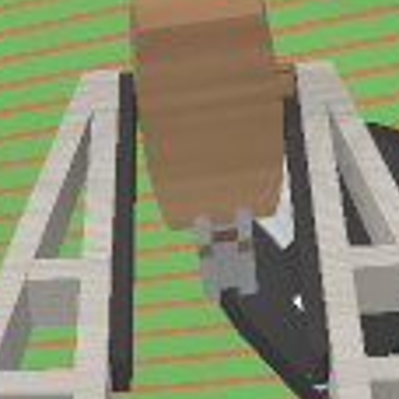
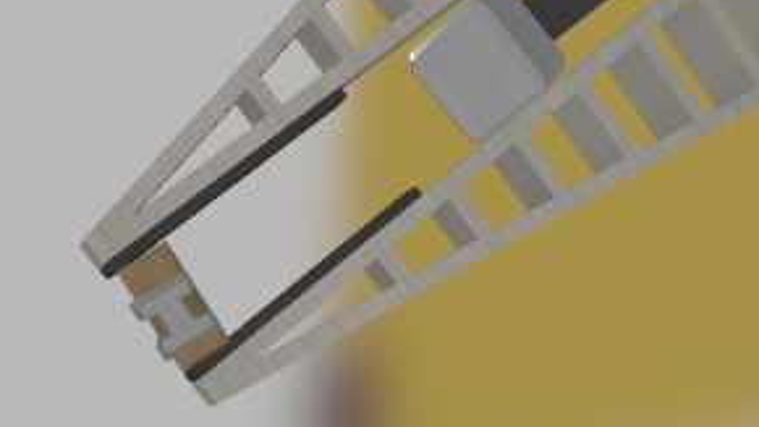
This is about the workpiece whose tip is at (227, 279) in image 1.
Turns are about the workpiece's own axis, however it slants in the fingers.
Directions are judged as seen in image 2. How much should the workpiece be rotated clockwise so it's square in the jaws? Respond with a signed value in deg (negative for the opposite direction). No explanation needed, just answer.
-6
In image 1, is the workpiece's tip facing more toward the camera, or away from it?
Away
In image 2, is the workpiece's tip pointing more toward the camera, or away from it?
Toward
